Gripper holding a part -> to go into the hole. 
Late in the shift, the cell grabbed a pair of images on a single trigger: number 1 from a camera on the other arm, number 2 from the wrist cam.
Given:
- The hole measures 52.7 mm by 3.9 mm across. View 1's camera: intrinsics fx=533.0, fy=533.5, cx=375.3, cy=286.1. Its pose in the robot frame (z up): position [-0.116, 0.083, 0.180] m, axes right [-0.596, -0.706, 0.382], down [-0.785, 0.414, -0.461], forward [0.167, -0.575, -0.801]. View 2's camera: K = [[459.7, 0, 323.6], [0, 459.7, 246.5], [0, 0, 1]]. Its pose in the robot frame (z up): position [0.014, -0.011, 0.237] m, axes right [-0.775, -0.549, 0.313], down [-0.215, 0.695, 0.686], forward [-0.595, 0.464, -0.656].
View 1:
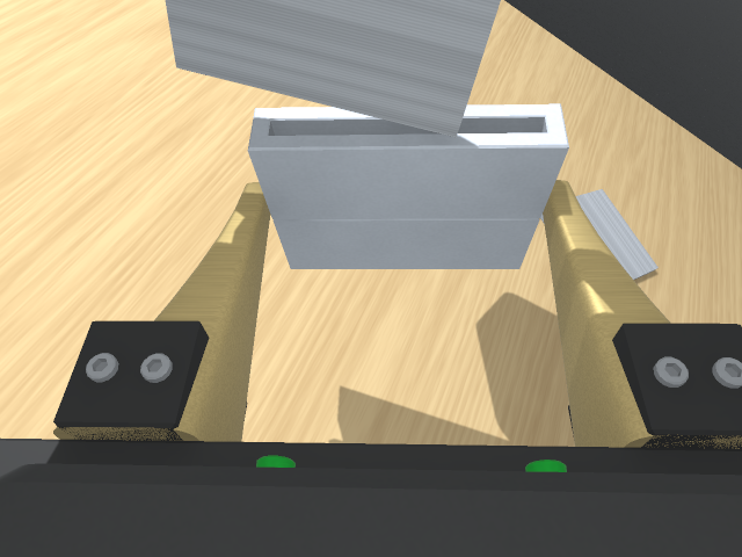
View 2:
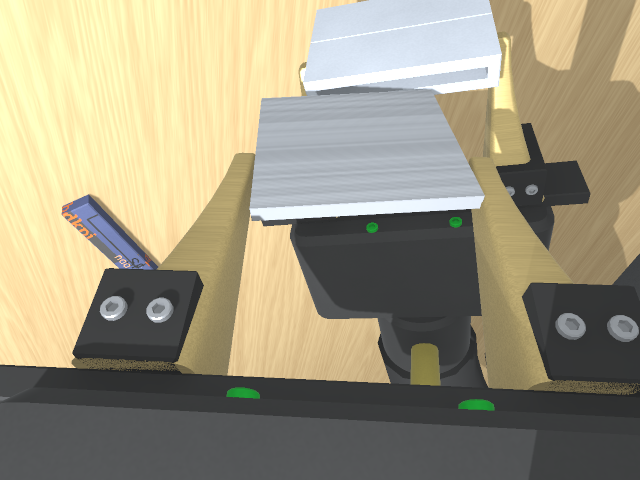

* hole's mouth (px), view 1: [406, 125]
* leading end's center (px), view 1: [318, 97]
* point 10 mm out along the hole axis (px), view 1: [407, 83]
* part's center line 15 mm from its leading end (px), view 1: [324, 16]
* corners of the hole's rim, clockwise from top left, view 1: [270, 119], [545, 116], [547, 131], [267, 134]
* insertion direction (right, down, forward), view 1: [0.04, 0.46, 0.89]
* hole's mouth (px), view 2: [399, 85]
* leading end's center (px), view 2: [346, 99]
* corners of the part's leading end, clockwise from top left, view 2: [261, 97], [430, 89], [429, 100], [262, 108]
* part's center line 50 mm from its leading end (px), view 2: [365, 196]
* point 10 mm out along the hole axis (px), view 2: [399, 105]
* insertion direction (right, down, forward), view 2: [0.09, -0.81, 0.58]
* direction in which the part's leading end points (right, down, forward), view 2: [-0.05, -0.68, 0.73]
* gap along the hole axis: 5.6 mm
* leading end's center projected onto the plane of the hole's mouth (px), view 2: [347, 88]
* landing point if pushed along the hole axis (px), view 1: [322, 120]
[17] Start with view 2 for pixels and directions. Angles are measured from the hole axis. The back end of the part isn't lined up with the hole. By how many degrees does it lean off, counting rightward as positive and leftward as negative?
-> +8°
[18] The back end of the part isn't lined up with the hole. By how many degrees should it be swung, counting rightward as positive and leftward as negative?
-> -8°
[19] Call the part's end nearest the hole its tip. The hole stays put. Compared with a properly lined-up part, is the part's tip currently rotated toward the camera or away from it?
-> The tip is rotated 11° away from the camera.
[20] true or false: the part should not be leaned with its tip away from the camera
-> true
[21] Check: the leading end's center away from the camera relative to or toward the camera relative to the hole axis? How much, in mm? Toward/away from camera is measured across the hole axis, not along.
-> away, 1.2 mm
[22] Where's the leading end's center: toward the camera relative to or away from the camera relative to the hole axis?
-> away
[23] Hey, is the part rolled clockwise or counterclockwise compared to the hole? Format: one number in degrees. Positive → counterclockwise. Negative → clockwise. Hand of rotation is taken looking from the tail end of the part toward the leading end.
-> -11
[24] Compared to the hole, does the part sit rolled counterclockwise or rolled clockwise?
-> clockwise
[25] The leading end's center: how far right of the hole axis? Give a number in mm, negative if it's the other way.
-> -16.1
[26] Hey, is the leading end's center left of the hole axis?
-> yes
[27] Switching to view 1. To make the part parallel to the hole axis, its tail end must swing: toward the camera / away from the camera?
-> toward
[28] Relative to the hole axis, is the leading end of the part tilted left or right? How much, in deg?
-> left, 11°
